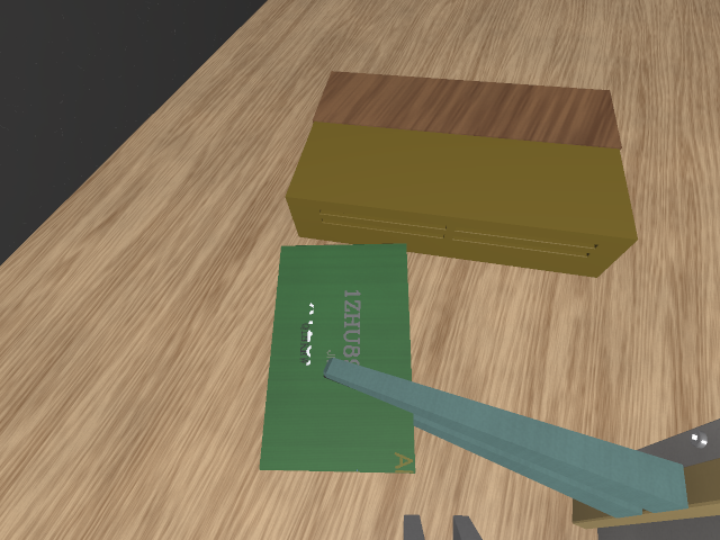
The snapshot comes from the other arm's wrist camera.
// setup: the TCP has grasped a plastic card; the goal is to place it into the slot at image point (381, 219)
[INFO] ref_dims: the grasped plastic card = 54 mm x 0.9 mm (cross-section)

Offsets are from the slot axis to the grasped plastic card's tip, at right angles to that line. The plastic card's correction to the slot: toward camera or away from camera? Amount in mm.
Toward camera, 5.4 mm.
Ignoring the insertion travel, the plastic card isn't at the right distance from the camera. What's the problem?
It's too far from the camera.
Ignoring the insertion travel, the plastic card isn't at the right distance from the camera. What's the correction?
Bring it closer to the camera.
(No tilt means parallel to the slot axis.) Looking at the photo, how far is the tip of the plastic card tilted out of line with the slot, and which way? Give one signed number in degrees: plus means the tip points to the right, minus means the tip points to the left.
-11.5°
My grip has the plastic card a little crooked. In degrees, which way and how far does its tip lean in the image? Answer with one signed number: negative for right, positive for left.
11.5°
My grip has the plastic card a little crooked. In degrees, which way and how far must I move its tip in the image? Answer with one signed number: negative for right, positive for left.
-11.5°
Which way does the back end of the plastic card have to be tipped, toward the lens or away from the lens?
Toward the lens
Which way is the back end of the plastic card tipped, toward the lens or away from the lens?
Away from the lens
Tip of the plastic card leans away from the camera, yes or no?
No
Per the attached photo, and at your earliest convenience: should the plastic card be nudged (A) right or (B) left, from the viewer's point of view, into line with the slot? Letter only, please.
A
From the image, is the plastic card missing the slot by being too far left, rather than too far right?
Yes
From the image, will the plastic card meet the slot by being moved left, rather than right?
No
